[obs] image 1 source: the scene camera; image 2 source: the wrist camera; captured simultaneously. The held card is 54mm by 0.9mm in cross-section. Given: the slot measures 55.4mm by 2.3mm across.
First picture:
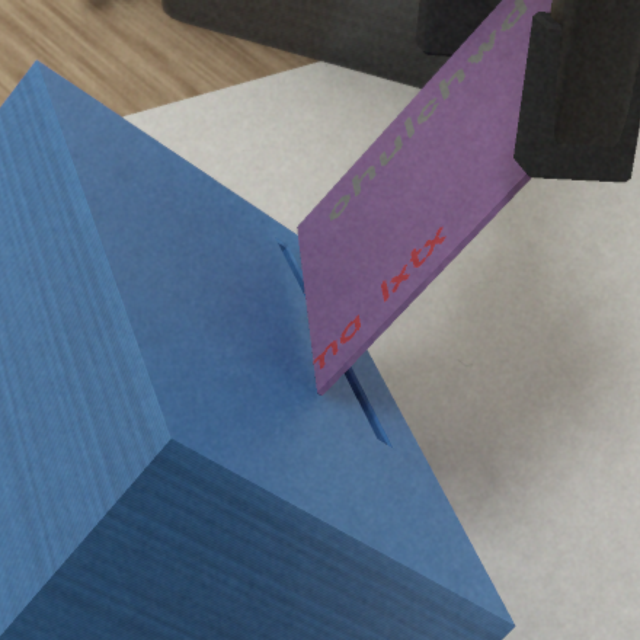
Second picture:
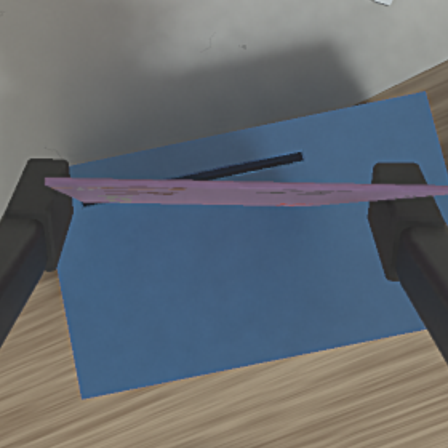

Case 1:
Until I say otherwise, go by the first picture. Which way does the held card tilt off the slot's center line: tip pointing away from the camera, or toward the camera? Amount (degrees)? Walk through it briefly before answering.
Tip at (307, 304)
30 mm back along its center line: (448, 153)
If it were straight, that would be at (445, 146)
The difference has a component of 1.6 px toward the camera
At about 0.99 px/mm, that's 1.6 / 0.99 = 1.6 mm
Its tail end leans asin(1.6 / 30) = 3° that way, so its tip points away from the camera
Answer: away, 3°

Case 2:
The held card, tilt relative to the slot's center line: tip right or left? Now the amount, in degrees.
left, 2°

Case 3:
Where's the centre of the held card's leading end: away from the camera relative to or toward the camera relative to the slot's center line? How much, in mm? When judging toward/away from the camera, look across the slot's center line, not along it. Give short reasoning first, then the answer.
Tip at (307, 304), slot at (329, 334)
Gap along the axis ≈ 1.8 mm
Pushed straight in, it lands at (299, 313)
Its miss has a component of 4.3 px toward the camera
Scale that way ≈ 1.75 px/mm
Offset = 4.3 / 1.75 = 2.5 mm
Answer: toward, 2.5 mm

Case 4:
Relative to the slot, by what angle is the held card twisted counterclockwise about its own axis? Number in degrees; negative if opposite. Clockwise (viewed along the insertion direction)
-13

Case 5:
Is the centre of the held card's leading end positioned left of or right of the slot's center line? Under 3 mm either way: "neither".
left

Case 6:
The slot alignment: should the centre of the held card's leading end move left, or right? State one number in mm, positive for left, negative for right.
-5.2
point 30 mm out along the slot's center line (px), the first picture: (465, 179)
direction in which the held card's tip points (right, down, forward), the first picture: [-0.67, 0.66, 0.36]
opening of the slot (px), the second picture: (192, 179)
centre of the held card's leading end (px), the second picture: (194, 202)
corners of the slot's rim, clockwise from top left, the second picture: (81, 197), (301, 151), (303, 160), (83, 206)
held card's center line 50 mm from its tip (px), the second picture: (220, 195)
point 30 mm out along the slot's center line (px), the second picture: (196, 172)
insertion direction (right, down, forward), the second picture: [0.05, 0.14, 0.99]
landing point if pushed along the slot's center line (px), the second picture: (194, 202)
